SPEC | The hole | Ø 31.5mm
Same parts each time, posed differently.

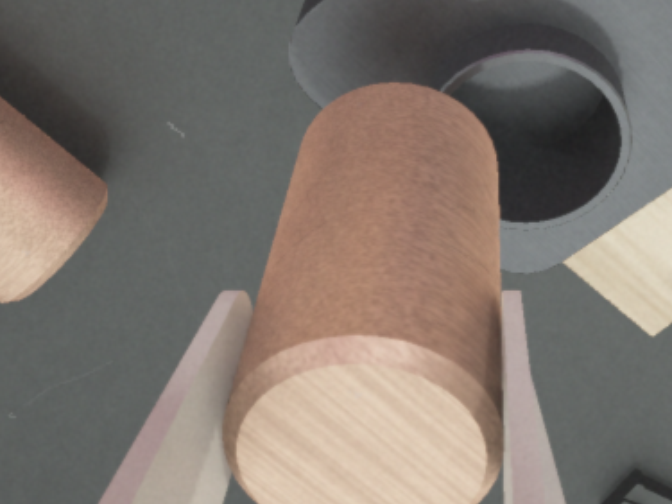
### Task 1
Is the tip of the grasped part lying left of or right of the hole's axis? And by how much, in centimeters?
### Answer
left, 2.06 cm

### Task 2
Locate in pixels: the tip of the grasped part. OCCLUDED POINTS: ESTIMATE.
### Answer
(399, 163)

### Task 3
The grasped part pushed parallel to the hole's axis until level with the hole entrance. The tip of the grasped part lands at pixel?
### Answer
(402, 135)

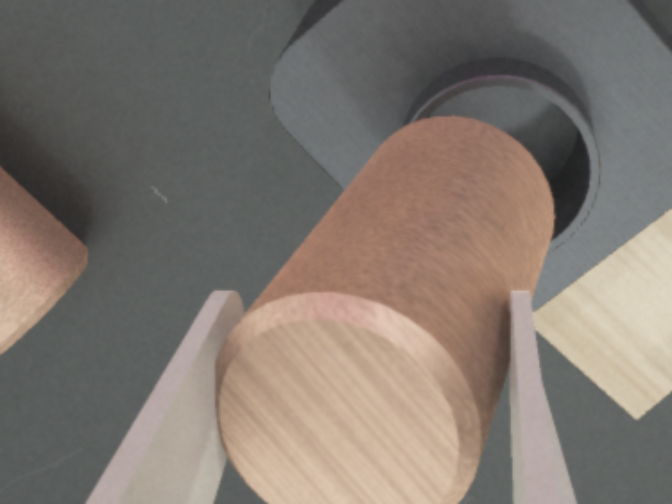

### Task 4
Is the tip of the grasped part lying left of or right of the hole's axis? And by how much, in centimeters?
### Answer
left, 0.64 cm

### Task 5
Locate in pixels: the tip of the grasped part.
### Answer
(459, 203)

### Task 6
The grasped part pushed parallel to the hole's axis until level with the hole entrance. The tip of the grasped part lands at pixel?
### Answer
(460, 174)

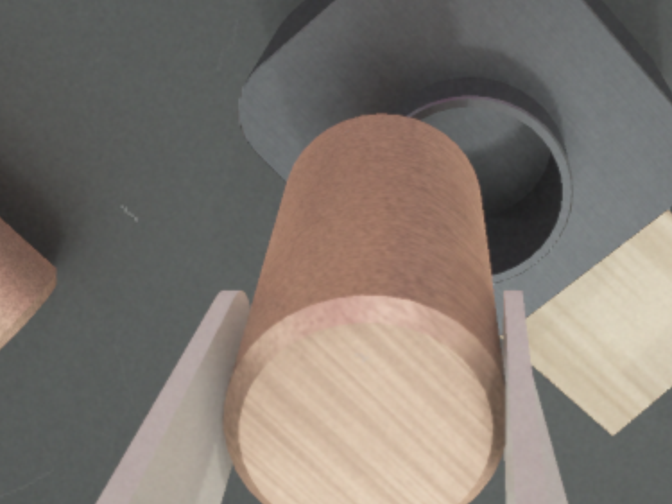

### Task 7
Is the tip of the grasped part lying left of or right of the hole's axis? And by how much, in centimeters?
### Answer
left, 1.41 cm

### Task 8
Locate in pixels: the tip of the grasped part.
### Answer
(383, 200)

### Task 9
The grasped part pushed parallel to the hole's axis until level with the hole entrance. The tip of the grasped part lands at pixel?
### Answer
(386, 180)

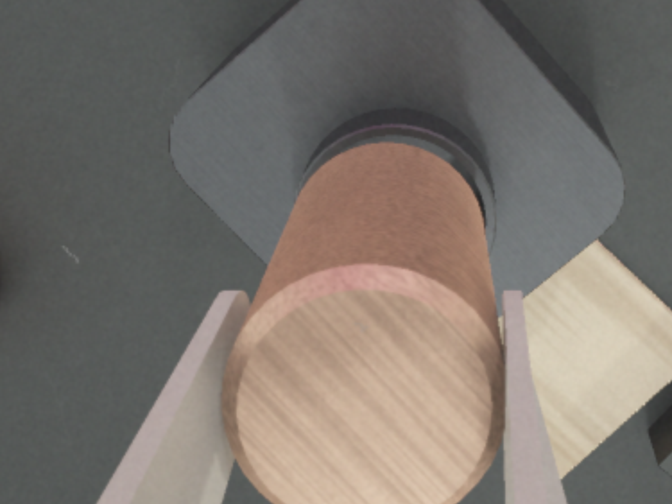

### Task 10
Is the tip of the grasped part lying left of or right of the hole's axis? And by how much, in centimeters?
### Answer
left, 0.09 cm

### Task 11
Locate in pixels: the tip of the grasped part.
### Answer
(387, 233)

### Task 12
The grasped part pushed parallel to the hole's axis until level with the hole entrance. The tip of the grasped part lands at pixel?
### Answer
(391, 211)

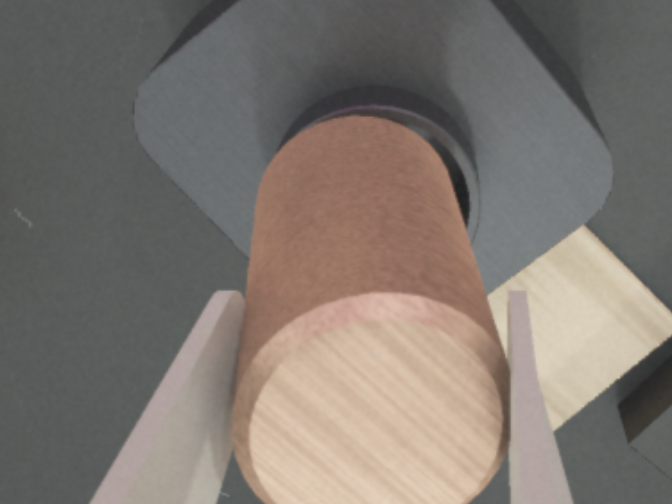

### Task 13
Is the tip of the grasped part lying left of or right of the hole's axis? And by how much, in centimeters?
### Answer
left, 0.29 cm

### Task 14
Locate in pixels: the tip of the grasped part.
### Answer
(355, 203)

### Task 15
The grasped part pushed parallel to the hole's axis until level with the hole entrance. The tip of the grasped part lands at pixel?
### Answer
(356, 199)

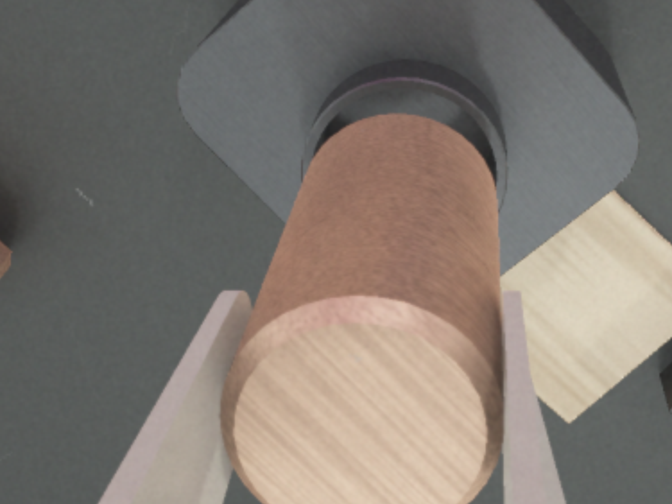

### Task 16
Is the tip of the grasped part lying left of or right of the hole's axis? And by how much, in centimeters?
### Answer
0.00 cm

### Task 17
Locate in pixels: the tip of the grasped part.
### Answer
(400, 200)

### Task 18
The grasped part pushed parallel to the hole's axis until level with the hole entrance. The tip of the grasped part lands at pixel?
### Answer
(404, 176)

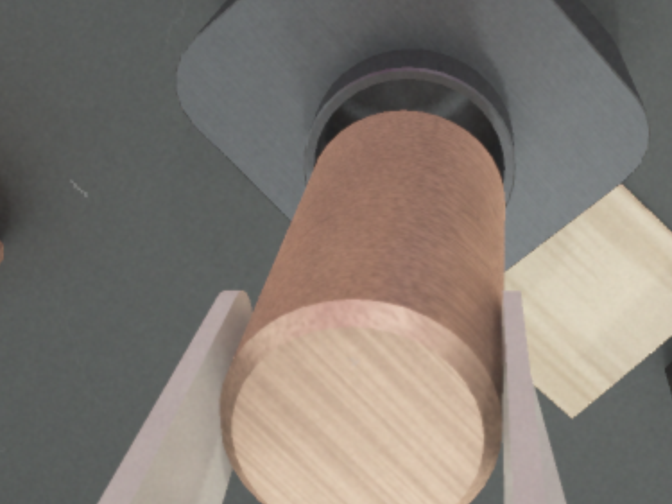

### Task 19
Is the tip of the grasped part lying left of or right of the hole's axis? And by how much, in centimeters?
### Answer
right, 0.04 cm

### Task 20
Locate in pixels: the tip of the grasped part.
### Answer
(407, 196)

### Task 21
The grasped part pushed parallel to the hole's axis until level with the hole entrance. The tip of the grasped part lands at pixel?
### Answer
(409, 182)
